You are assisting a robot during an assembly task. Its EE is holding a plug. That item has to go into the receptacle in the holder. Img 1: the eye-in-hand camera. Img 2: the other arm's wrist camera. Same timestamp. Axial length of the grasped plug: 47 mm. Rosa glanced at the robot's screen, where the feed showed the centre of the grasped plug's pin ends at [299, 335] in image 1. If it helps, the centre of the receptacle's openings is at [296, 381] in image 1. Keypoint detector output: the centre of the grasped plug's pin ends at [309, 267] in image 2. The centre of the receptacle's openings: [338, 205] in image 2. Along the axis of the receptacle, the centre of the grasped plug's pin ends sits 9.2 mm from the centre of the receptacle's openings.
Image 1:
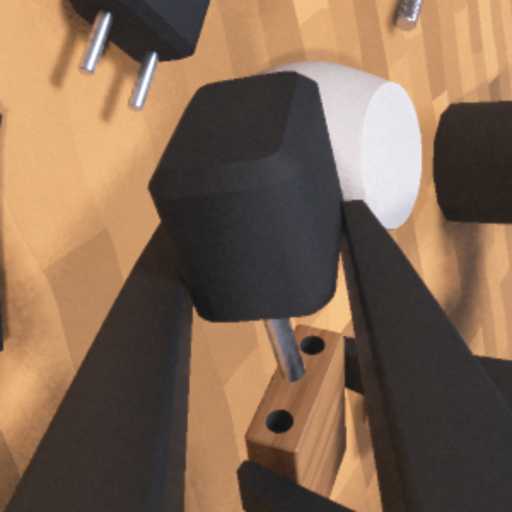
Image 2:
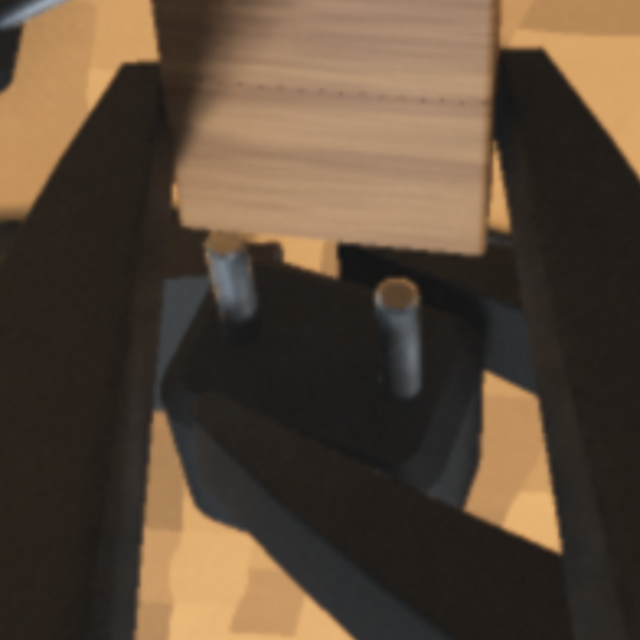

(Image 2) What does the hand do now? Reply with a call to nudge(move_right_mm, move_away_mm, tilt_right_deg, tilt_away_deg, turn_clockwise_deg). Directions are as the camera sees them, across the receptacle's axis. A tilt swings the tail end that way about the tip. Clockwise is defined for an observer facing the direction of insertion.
nudge(3.2, -0.7, -2, -9, 13)
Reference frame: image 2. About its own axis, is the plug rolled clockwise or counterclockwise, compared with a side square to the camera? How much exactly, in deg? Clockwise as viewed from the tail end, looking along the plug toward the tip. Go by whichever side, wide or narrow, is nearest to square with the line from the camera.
Counterclockwise, 29 deg
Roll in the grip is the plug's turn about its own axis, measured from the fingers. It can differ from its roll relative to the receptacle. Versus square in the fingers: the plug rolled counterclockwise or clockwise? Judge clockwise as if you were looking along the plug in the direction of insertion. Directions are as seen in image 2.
Clockwise
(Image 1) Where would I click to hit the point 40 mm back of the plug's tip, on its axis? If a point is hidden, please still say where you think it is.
[245, 155]
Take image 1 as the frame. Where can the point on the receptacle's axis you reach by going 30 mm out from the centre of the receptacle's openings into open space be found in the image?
[286, 263]
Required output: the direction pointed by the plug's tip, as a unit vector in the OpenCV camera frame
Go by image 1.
[0.22, 0.82, 0.53]
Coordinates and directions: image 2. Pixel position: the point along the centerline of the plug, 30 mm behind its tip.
[328, 410]
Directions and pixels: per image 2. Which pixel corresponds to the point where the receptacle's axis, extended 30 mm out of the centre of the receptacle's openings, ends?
[346, 401]
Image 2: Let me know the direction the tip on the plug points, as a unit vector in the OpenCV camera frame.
[-0.06, -0.68, -0.73]
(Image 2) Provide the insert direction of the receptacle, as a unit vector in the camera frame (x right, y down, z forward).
[-0.03, -0.79, -0.61]
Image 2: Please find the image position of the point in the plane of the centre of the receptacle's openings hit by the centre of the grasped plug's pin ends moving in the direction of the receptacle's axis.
[305, 201]
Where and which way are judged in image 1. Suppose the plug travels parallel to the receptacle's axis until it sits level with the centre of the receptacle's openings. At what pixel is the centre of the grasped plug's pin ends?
[302, 368]
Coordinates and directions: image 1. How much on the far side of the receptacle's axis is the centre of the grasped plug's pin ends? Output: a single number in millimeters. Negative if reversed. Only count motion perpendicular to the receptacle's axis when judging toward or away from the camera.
+3.0
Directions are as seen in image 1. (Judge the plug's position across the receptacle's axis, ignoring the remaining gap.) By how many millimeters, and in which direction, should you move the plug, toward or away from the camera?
3.0 mm toward the camera
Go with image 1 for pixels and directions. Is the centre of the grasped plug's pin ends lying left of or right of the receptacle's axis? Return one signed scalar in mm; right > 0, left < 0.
+1.2
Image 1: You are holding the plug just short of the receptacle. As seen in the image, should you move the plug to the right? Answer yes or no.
No
